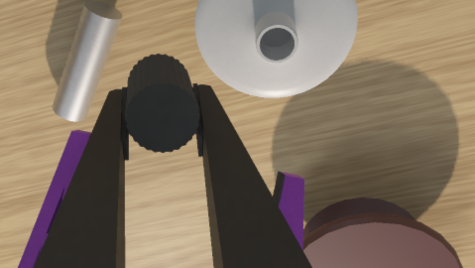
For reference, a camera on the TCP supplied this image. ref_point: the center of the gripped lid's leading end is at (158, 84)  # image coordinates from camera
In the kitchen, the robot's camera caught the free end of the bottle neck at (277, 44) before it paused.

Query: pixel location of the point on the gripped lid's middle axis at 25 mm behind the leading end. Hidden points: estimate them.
(162, 117)
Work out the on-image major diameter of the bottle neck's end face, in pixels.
43 px
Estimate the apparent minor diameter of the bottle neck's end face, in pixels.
39 px
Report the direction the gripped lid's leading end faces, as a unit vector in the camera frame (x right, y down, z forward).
[-0.03, -0.35, 0.94]
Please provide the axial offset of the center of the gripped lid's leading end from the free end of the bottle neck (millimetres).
9.8 mm
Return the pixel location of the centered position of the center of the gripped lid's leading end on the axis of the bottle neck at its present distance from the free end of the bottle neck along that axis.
(278, 58)
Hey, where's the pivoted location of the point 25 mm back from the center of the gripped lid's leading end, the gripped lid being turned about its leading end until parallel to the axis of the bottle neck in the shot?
(144, 131)
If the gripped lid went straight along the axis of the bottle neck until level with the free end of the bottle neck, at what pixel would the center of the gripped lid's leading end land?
(163, 69)
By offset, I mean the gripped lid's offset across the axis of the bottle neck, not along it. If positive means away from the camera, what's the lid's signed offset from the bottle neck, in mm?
+10.1 mm
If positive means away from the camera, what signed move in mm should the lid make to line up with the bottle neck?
-10.1 mm
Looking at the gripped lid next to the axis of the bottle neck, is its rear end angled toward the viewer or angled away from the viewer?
Toward
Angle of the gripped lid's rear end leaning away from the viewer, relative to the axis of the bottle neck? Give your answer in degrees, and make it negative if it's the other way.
-8.1
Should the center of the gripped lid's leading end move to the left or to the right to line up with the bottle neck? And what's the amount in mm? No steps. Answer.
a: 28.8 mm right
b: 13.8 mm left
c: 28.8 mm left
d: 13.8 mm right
a
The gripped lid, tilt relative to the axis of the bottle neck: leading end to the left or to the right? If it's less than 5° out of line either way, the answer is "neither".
Left
